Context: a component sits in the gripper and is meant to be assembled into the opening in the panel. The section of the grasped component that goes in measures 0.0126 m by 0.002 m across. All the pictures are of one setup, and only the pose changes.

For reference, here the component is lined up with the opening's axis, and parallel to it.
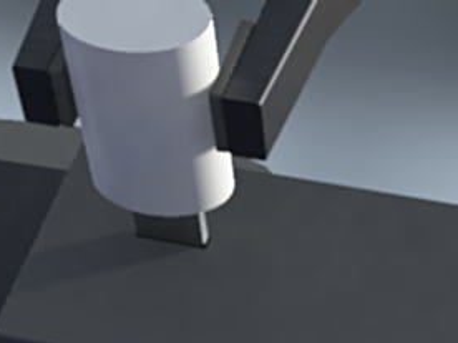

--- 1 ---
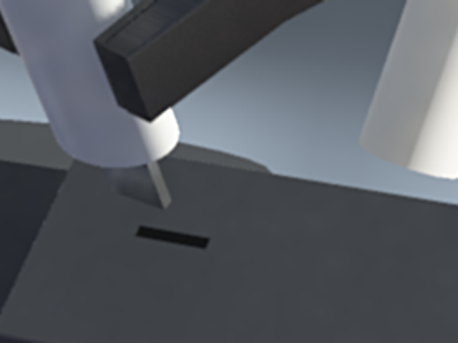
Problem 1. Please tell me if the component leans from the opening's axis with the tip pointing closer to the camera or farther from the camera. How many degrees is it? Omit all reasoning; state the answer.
Closer, 8°

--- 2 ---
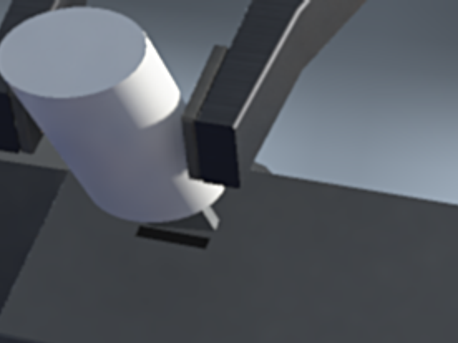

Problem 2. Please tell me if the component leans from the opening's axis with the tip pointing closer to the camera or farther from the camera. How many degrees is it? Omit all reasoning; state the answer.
Farther, 8°

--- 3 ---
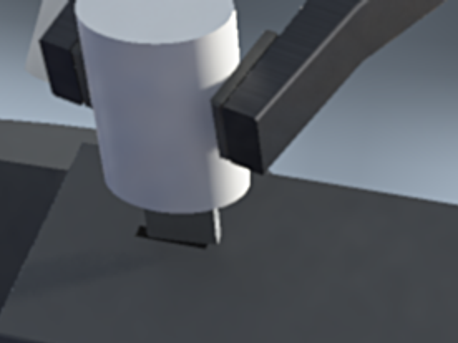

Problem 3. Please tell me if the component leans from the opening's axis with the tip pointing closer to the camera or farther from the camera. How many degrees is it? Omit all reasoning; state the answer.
Closer, 1°

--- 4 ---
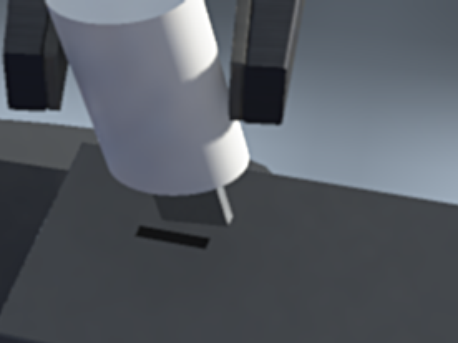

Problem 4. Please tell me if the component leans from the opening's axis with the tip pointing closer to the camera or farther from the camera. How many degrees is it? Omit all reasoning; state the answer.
Closer, 3°

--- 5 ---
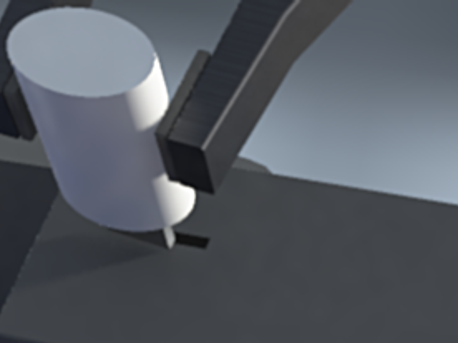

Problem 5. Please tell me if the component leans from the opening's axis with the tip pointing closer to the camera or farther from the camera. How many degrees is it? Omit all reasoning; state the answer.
Farther, 7°

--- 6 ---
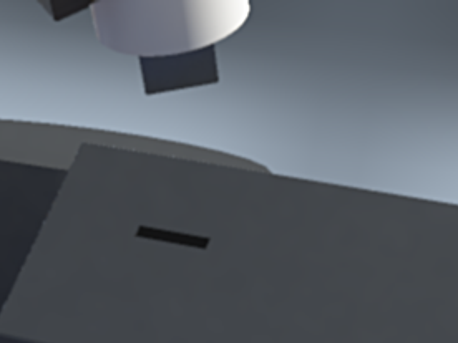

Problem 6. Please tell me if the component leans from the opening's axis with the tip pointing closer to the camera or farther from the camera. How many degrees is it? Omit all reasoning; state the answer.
0°
